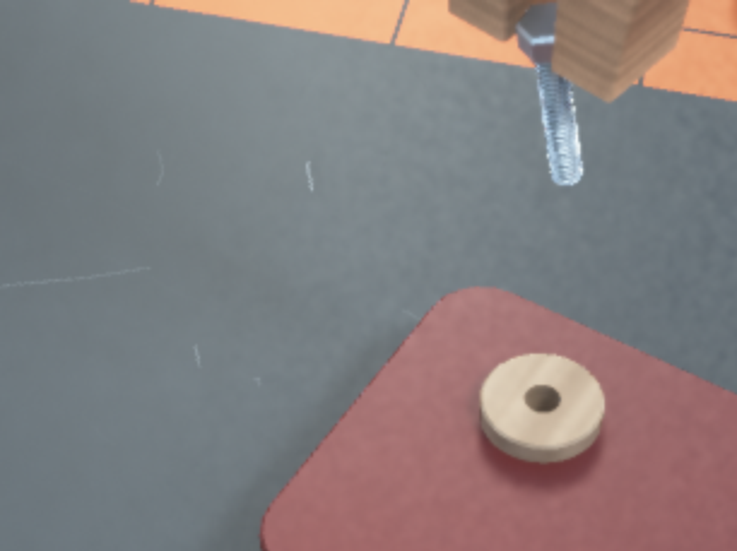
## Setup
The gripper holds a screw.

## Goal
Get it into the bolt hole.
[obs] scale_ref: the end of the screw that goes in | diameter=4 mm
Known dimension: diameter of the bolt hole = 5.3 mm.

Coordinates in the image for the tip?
[566, 174]
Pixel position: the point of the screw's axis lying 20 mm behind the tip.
[549, 48]
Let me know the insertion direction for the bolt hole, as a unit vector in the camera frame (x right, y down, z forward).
[-0.02, 0.50, 0.86]
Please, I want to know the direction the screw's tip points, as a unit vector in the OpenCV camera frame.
[0.17, 0.45, 0.88]
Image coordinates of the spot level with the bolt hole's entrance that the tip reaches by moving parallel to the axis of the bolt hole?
[544, 369]
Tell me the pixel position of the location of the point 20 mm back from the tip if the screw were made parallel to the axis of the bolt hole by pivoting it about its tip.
[582, 40]
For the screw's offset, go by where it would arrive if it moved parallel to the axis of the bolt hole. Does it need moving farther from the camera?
No.
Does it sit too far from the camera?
Yes.
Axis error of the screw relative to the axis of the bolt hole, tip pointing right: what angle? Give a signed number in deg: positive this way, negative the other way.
10.4
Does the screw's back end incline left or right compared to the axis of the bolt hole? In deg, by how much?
Left, 10.4°
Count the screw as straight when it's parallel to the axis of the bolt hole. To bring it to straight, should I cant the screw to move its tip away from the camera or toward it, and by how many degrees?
Tip toward the camera, 4.5°
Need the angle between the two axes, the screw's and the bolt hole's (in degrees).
11.3°
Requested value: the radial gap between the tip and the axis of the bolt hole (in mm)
5.6 mm
